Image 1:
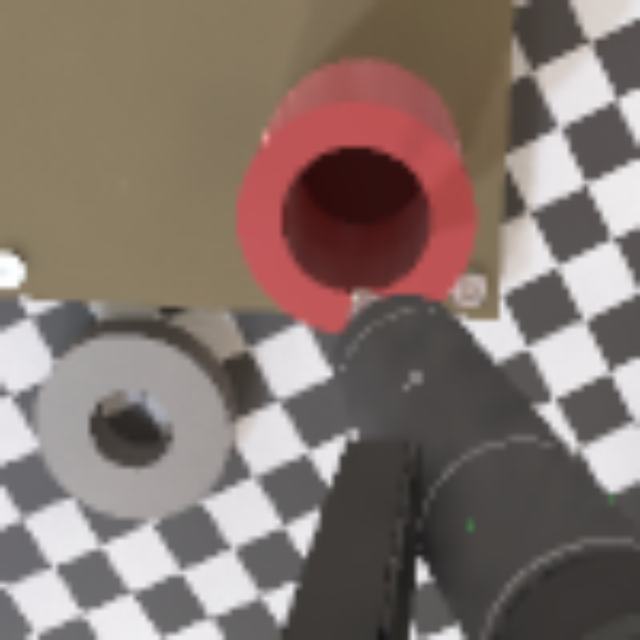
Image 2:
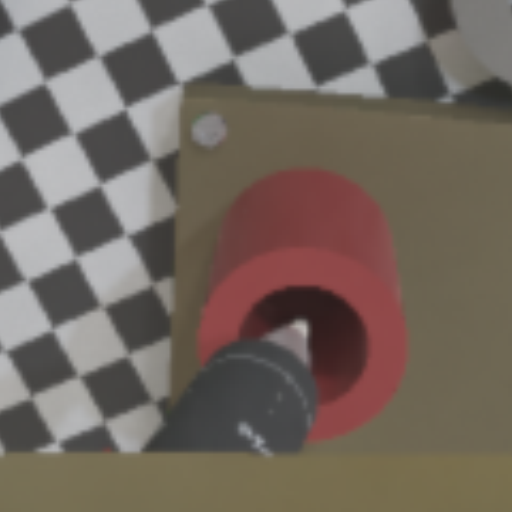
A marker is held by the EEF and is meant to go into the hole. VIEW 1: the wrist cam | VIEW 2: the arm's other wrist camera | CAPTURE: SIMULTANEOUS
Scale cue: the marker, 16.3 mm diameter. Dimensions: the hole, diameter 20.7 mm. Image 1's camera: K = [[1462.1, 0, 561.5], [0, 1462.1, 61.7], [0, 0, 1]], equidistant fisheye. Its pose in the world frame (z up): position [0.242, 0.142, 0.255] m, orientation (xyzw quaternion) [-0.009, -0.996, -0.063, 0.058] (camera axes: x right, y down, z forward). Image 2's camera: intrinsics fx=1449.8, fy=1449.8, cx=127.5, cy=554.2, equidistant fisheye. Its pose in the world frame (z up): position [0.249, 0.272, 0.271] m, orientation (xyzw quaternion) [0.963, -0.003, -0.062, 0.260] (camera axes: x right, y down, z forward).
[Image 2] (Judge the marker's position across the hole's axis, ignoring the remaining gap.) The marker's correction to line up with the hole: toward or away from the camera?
Away
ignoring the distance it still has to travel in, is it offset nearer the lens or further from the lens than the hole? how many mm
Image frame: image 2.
nearer the lens, 7.6 mm
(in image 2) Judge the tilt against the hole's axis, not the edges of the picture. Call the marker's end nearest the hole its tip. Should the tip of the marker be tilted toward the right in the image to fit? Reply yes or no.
no
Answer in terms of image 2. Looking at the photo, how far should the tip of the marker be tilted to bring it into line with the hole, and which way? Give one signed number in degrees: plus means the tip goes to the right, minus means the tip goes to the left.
-11°
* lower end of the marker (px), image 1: (359, 296)
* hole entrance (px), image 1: (356, 221)
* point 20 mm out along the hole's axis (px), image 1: (352, 258)
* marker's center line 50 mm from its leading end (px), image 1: (452, 437)
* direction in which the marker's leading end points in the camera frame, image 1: [-0.31, -0.13, 0.94]
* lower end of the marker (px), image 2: (300, 326)
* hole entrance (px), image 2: (303, 347)
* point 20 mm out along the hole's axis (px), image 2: (301, 399)
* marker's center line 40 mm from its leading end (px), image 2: (232, 438)
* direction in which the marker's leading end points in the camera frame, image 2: [0.31, -0.48, 0.82]
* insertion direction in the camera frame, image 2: [0.12, -0.50, 0.86]
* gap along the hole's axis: 0.0106 m
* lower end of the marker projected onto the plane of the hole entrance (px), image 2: (301, 301)
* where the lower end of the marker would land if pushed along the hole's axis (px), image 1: (360, 274)
